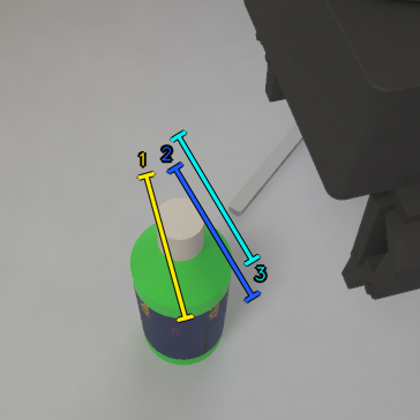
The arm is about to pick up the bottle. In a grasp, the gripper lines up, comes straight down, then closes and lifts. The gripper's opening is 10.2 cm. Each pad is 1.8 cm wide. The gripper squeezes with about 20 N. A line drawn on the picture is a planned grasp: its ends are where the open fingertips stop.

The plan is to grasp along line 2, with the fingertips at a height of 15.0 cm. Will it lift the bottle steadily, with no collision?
No
